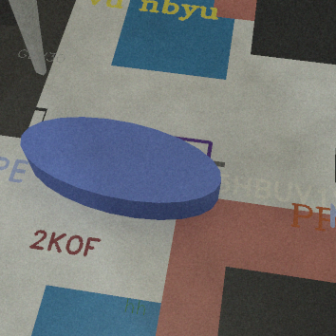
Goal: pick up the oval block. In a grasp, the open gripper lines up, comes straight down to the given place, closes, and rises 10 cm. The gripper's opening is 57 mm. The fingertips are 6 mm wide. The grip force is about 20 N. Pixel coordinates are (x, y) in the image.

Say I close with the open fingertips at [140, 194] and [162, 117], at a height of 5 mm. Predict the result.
A finger hits the oval block on the way in.
